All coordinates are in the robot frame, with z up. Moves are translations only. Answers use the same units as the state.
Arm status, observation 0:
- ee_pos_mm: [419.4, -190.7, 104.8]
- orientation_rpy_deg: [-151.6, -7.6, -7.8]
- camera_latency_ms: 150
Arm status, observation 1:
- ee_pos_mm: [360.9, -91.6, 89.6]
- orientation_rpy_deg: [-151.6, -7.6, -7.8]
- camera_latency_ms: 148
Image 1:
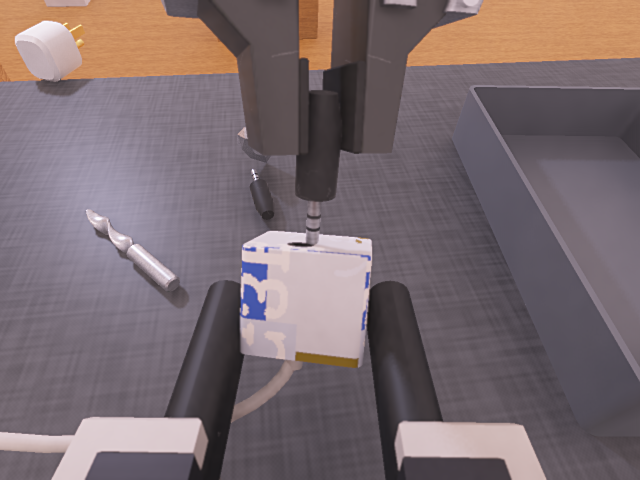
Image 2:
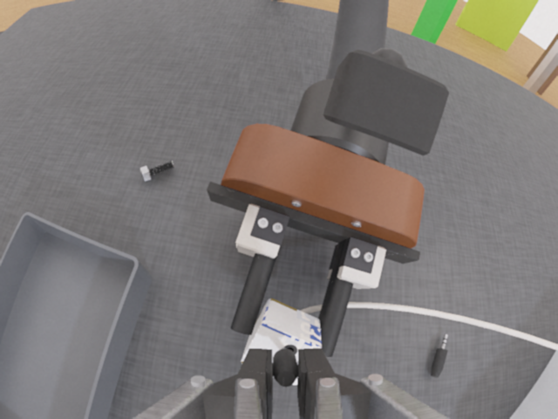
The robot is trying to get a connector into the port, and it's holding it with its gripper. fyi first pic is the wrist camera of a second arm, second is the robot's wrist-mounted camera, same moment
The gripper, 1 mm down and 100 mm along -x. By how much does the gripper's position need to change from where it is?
[-100.0, 0.0, -1.0]
